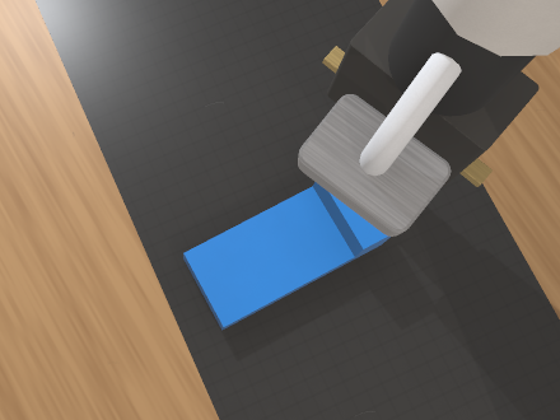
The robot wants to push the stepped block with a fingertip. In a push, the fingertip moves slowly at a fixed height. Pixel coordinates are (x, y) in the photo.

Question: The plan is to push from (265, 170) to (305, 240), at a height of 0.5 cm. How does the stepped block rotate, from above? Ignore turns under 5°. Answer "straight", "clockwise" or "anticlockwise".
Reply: clockwise
